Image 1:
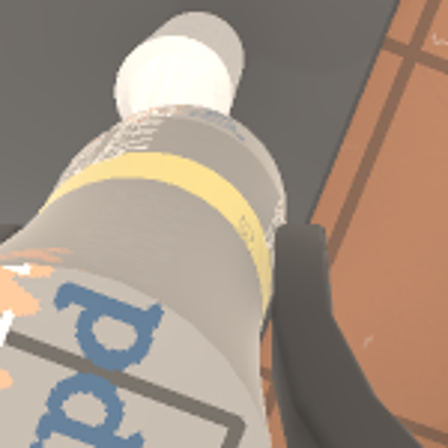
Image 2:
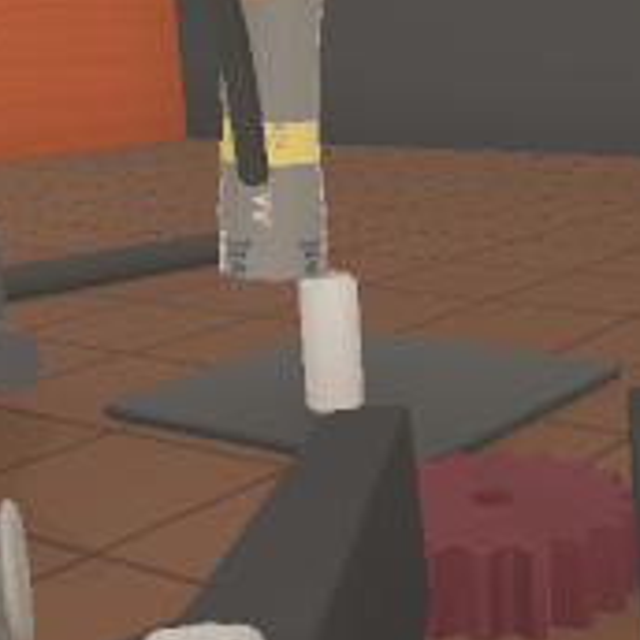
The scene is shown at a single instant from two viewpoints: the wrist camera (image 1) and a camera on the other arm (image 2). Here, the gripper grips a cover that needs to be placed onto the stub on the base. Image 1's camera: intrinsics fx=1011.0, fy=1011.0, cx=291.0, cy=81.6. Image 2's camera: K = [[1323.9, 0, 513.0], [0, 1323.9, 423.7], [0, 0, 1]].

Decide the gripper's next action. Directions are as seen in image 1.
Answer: Tilt the cover's rear end 3 deg down in the image, pivoting on its leading end. Shift the cover 1 mm left and 12 mm up in the image. Then slide it straight on.
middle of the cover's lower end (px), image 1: [180, 208]
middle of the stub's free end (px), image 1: [171, 96]
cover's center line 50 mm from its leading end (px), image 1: [78, 414]
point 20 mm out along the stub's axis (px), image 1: [143, 138]
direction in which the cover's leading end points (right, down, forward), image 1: [0.00, -0.10, 0.99]
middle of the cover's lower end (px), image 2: [273, 270]
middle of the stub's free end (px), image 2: [327, 274]
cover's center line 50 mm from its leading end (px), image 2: [268, 24]
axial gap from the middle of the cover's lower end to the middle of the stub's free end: 1 mm
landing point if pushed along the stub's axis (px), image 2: [273, 274]
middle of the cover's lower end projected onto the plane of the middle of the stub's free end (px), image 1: [181, 206]
